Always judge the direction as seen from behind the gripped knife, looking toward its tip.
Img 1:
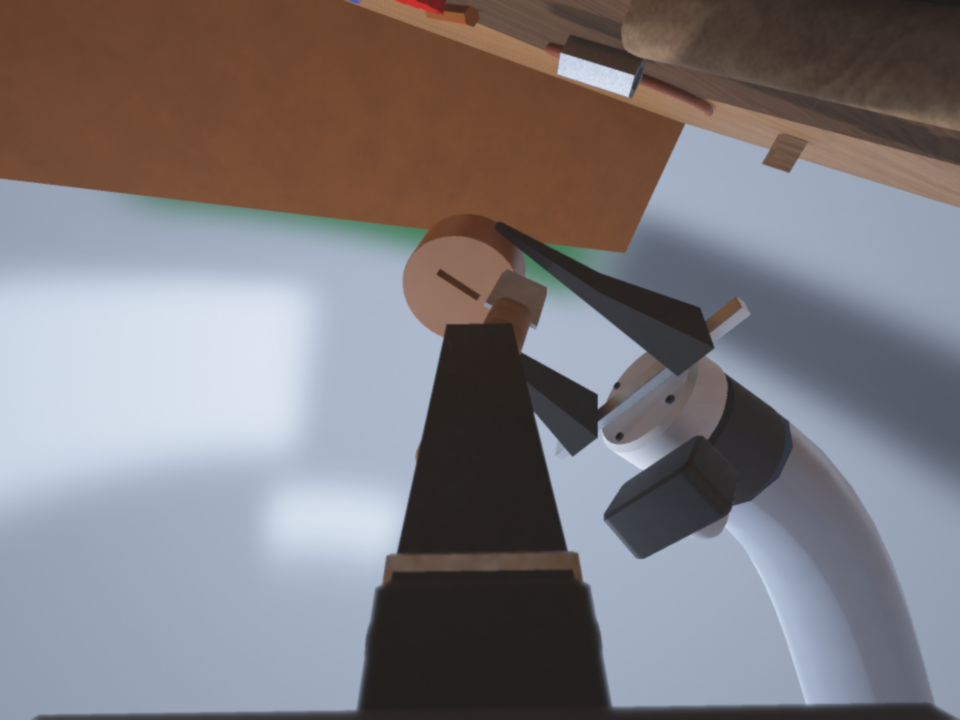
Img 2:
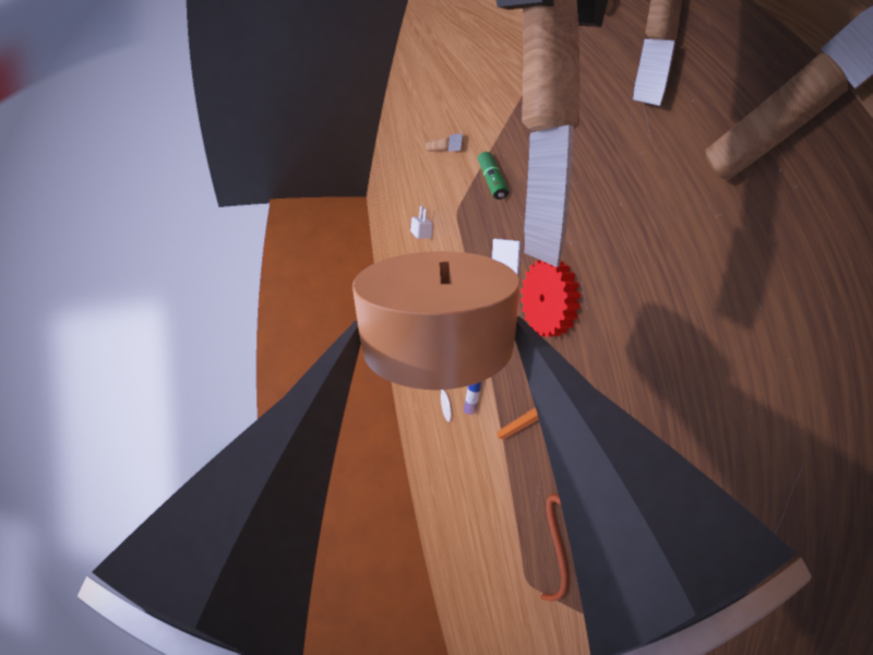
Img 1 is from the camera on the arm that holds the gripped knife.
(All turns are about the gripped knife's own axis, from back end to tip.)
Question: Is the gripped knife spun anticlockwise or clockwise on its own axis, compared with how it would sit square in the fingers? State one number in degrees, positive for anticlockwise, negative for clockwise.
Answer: -18.5
